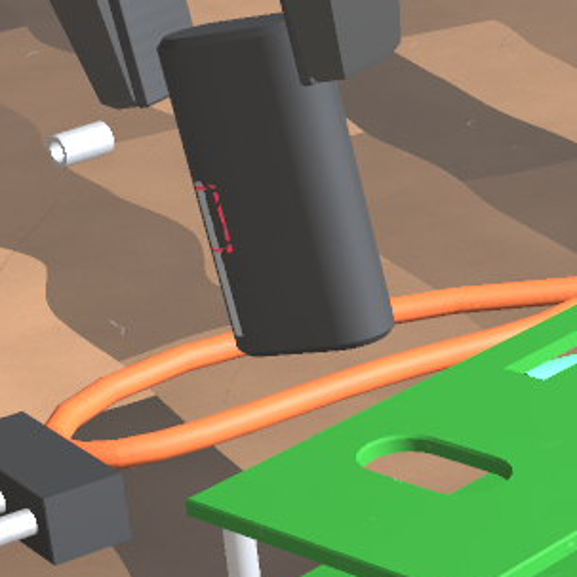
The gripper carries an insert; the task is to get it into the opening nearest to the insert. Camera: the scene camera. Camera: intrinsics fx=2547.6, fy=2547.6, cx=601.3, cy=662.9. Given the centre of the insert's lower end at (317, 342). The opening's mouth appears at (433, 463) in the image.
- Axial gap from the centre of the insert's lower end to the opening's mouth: 25.2 mm

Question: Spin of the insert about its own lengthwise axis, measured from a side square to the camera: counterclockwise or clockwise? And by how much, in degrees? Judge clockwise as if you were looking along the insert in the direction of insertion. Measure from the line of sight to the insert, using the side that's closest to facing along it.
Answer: 34 deg clockwise
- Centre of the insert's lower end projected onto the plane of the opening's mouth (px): (333, 489)
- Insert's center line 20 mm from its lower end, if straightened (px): (304, 218)
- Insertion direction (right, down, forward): [0.05, 0.87, 0.50]
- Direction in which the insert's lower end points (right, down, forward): [0.20, 0.90, 0.38]
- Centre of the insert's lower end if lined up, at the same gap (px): (421, 317)

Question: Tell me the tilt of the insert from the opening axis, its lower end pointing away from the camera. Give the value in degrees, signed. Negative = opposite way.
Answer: -8

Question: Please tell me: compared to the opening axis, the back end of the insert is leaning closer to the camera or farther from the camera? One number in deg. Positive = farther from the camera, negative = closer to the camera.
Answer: 8

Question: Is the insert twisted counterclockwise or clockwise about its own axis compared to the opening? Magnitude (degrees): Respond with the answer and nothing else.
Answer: 16 deg counterclockwise

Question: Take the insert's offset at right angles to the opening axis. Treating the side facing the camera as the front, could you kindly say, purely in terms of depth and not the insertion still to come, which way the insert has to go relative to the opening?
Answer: Toward the back

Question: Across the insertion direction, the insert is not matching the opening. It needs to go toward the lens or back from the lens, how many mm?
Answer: Back from the lens, 6.3 mm.

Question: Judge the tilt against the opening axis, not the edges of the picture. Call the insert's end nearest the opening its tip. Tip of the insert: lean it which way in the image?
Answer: Left

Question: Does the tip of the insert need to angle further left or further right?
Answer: Further left

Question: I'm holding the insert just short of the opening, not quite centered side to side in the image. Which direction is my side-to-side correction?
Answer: Rightward.
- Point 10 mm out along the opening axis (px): (428, 406)
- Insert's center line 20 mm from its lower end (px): (285, 216)
